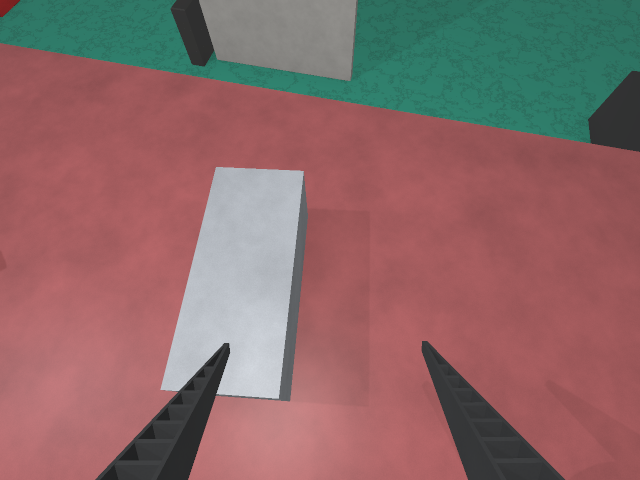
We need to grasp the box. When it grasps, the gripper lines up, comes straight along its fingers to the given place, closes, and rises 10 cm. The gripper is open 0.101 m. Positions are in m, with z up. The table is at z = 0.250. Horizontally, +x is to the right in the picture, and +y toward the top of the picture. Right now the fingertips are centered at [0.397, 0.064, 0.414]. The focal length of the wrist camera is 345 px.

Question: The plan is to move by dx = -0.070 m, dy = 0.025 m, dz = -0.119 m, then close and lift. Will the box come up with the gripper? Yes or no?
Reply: Yes

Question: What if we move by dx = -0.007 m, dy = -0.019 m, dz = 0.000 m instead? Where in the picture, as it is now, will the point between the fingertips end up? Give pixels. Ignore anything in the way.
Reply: [311, 385]

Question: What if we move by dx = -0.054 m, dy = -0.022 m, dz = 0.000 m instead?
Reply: [218, 392]
